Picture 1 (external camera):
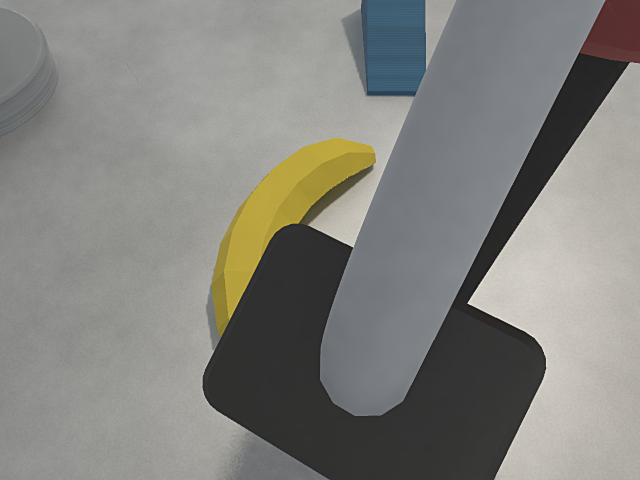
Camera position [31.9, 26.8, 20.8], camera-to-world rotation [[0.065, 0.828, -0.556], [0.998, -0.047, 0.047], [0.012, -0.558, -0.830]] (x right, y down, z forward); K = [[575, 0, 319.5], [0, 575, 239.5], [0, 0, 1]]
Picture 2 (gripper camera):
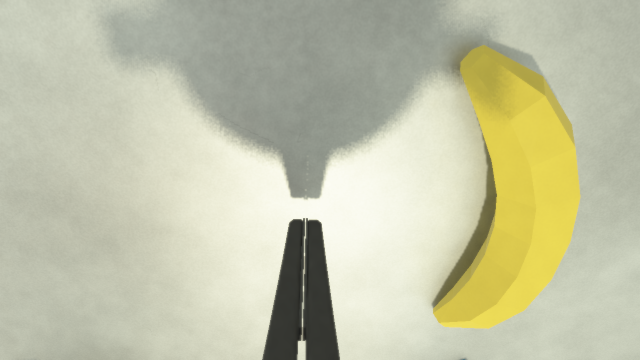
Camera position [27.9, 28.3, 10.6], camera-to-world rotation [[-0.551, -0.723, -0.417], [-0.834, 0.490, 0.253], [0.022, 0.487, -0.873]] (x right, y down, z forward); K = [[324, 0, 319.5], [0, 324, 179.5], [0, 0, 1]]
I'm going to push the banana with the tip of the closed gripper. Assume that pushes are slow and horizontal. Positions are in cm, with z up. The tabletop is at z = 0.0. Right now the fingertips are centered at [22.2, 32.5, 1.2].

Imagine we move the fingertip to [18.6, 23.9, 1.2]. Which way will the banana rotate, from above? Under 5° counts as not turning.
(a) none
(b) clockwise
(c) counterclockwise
b
